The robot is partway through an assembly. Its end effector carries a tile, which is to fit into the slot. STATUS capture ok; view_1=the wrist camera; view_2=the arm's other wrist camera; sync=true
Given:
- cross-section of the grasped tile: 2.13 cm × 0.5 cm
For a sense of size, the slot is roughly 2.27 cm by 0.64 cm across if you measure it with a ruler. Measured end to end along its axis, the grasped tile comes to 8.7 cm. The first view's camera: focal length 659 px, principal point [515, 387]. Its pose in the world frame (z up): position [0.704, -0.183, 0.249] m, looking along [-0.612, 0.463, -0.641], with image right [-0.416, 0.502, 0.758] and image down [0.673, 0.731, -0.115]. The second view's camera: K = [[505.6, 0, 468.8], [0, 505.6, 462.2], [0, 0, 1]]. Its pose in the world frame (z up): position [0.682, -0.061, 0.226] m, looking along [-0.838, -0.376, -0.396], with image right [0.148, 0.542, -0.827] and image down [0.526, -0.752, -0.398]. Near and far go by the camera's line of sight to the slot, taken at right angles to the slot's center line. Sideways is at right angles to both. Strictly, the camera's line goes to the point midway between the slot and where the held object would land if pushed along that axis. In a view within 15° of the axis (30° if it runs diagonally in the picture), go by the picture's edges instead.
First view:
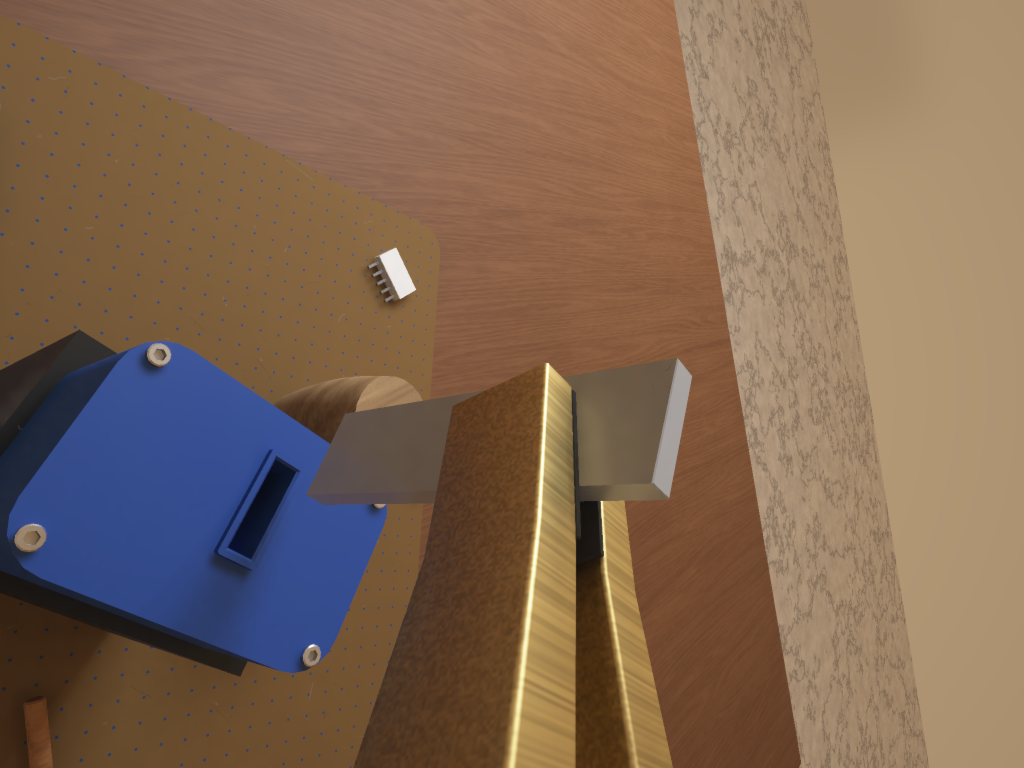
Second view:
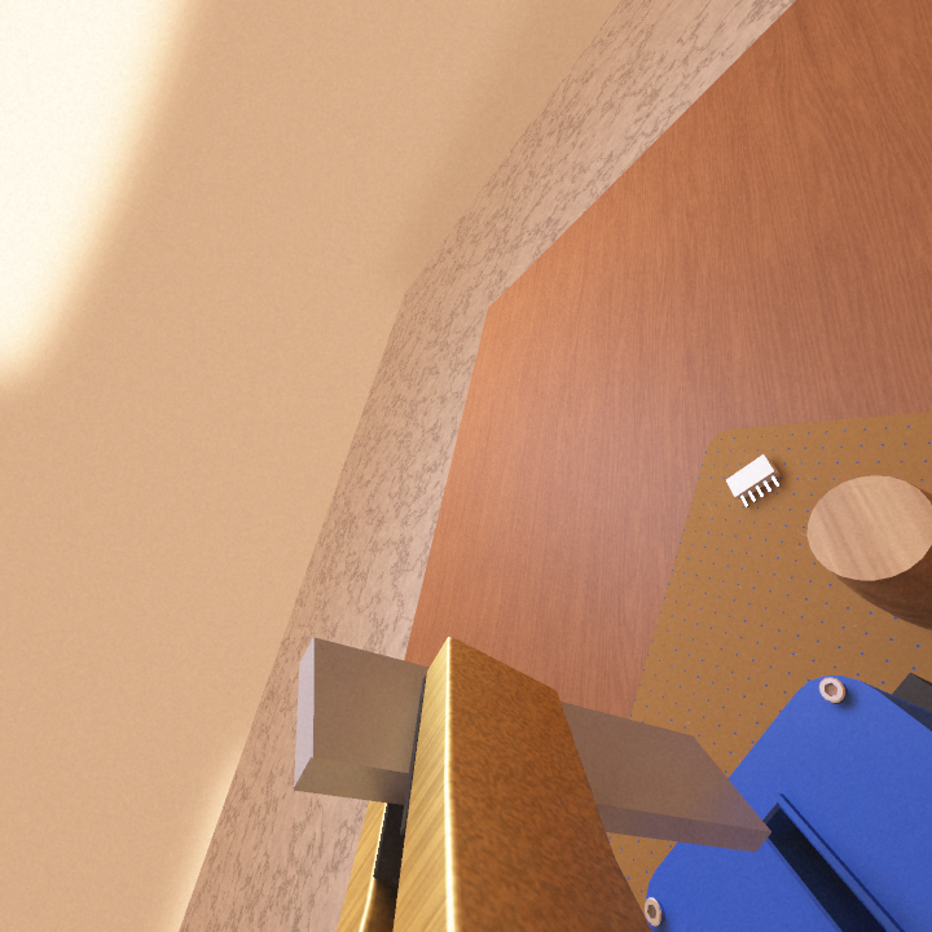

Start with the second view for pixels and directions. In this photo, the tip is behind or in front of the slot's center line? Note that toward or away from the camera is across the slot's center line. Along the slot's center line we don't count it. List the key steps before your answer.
The second view: tip at [722, 788], slot at [817, 876]
The first view: tip at [333, 458], slot at [264, 508]
Let g be the gap along the axis, d the offset away from the second view's camera, and s the offset downward in the second view
s ≈ -11.5 mm
In the second view it looks 13.2 mm out along the axis: 0.47 g + 0.88 d + 0.08 s = 13.2
In the first view it looks 14.2 mm out along the axis: 0.48 g - 0.29 d - 0.83 s = 14.2
Solving: g = 14.7 mm, d = 8.2 mm
So: behind
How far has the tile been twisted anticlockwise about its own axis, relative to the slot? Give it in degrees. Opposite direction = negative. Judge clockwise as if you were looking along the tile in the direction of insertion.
1
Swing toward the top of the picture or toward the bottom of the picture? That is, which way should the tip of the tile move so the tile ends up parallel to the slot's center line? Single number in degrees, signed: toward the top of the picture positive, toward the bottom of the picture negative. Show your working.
Tip at [722, 788]
50 mm back along its center line: [525, 748]
If it were straight, that would be at [528, 744]
The difference has a component of 3.9 px toward the bottom of the picture
At about 6.99 px/mm, that's 3.9 / 6.99 = 0.6 mm
Its tail end leans asin(0.6 / 50) = 1° that way, so its tip points toward the top of the picture
So: -1
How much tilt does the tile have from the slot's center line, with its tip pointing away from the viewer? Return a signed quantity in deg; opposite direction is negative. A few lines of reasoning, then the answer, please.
If it were straight, the tile would be seen about 34° from end-on
It's seen about 35° from end-on
Its tail end leans 35 - 34 = 1° away from the viewer, so its tip points toward the viewer
So: -1
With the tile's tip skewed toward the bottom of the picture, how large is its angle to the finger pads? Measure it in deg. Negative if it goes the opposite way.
-1
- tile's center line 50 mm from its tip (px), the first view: [489, 443]
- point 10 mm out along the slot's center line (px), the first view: [287, 508]
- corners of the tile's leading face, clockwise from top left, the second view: [693, 736], [772, 832], [756, 852], [680, 753]
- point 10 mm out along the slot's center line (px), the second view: [786, 872]
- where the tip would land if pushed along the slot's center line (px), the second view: [765, 798]
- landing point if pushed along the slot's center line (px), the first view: [299, 461]
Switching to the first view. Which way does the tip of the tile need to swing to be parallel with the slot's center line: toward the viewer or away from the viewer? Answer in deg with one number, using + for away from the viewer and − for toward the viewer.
-1
